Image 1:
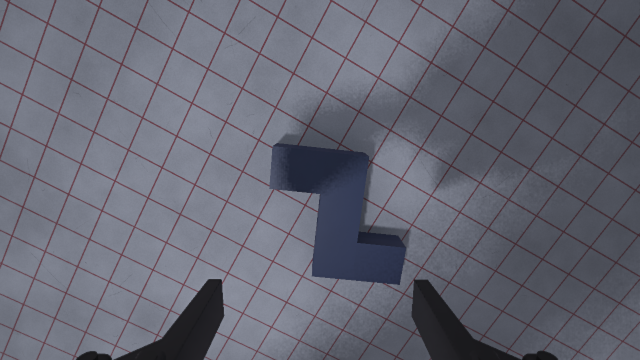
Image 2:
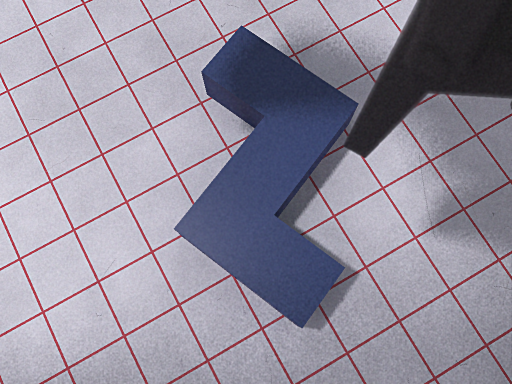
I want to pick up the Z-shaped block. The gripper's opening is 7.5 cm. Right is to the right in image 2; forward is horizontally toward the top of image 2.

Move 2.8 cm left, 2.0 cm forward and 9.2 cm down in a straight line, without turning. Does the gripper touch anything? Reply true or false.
true
